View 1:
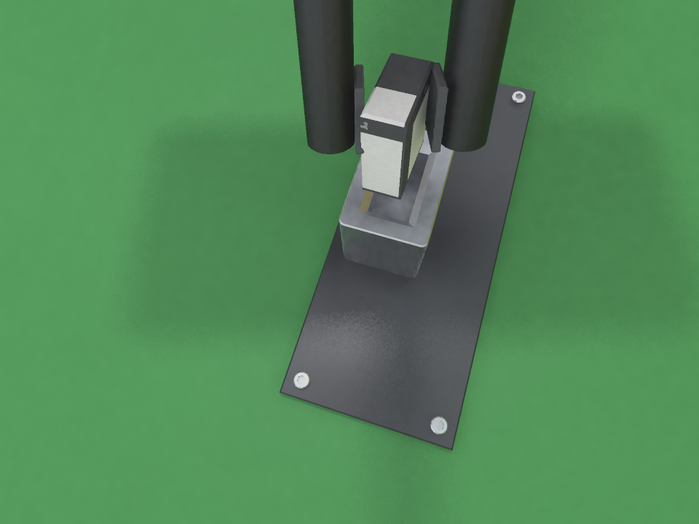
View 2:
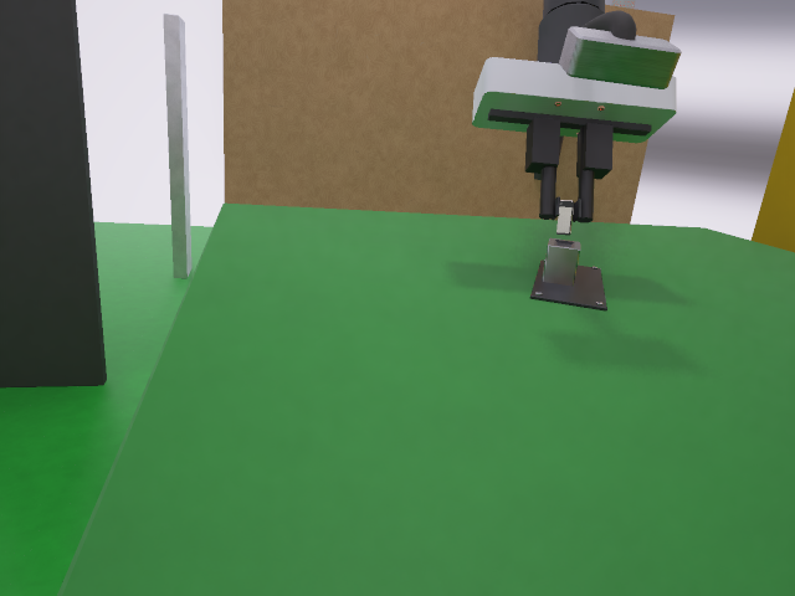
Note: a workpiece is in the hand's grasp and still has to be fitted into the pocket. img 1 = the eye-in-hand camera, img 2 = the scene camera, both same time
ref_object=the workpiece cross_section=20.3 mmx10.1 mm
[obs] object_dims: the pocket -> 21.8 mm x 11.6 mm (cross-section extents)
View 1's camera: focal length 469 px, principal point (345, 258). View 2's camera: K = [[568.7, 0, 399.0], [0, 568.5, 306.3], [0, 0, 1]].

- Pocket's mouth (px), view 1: (399, 179)
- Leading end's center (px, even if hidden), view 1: (393, 166)
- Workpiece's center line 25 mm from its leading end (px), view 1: (398, 91)
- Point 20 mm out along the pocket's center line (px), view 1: (405, 138)
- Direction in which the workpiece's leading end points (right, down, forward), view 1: [0.05, 0.47, 0.88]
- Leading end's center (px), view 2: (563, 234)
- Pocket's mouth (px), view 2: (564, 243)
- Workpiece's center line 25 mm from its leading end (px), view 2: (567, 202)
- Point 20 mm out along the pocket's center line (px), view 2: (568, 218)
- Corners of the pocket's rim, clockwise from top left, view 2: (557, 240), (572, 242), (571, 247), (556, 244)
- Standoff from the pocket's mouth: 6.9 mm
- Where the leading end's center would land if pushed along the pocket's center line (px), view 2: (562, 243)
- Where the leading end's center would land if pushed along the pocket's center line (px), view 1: (392, 178)
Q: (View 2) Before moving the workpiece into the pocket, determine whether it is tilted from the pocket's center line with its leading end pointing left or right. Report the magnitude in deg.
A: Right, 4°
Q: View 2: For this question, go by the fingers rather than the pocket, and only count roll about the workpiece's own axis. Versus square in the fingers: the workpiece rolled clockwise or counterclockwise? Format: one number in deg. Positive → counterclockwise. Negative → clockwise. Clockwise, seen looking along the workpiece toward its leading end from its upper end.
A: -21
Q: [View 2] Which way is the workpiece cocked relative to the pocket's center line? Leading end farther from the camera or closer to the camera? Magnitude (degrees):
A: Closer, 9°
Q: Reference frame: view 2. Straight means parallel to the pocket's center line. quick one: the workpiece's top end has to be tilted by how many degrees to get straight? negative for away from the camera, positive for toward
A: +9°
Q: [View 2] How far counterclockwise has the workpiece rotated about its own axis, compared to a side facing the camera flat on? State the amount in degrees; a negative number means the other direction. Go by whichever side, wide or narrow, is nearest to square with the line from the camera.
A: -3
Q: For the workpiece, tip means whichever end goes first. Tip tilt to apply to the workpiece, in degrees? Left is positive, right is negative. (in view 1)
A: +2°
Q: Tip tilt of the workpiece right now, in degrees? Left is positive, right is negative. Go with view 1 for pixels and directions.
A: -2°
